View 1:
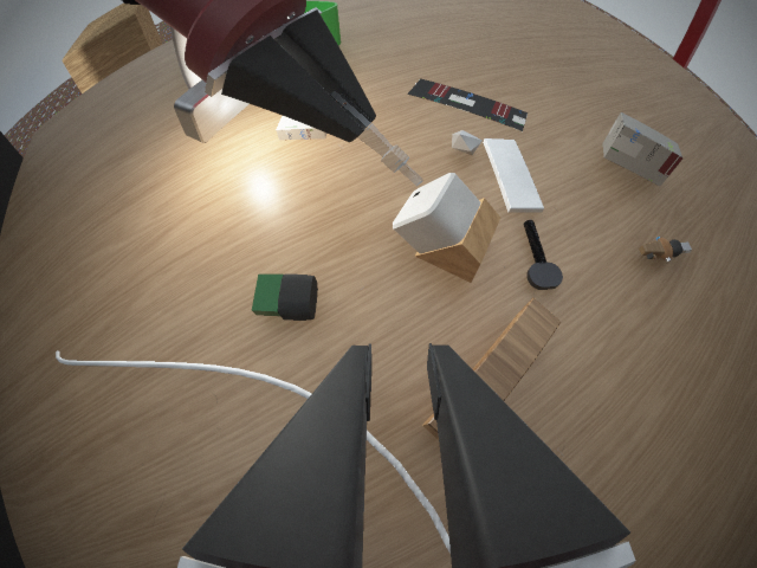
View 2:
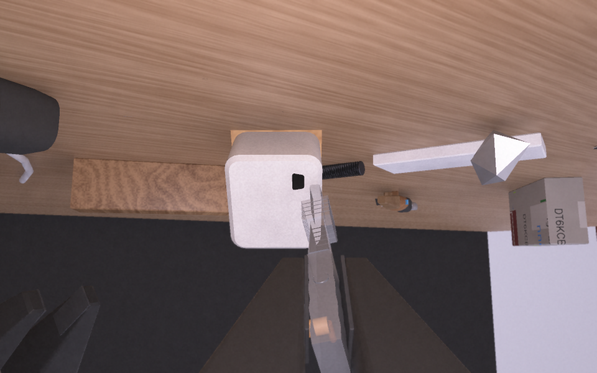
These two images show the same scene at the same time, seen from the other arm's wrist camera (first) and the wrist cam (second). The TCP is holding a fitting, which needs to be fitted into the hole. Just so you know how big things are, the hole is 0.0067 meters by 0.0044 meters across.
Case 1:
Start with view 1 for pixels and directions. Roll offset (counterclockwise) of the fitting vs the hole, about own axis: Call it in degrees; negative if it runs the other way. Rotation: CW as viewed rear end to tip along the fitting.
14.0
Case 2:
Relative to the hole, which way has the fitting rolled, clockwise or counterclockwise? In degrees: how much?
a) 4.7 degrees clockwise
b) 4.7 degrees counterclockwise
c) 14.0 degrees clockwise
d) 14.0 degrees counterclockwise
d
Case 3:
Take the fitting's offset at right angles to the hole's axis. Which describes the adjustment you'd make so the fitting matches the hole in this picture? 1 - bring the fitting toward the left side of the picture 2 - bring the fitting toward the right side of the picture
1
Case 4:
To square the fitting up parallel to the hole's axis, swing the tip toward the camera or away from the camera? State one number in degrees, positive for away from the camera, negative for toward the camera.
1.4
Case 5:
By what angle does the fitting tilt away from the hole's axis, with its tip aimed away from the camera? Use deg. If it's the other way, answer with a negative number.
-1.4
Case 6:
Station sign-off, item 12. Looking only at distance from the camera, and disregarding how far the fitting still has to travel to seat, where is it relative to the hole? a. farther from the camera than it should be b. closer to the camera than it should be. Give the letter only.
a
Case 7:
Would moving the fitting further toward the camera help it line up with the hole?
Yes
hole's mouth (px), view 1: [416, 194]
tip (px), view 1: [420, 182]
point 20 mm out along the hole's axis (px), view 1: [393, 171]
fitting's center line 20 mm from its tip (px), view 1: [396, 160]
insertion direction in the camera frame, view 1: [0.71, 0.59, 0.38]
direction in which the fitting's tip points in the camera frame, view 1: [0.72, 0.60, 0.35]
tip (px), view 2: [316, 190]
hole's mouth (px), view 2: [298, 181]
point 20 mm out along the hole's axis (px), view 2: [297, 210]
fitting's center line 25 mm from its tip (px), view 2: [319, 227]
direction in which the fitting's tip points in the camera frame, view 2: [-0.01, -0.44, 0.90]
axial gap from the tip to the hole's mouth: 3 mm
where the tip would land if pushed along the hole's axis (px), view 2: [315, 187]
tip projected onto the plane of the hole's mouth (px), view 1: [423, 186]
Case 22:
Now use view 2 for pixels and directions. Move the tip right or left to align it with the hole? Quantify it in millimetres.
6 mm left
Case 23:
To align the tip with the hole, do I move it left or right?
left
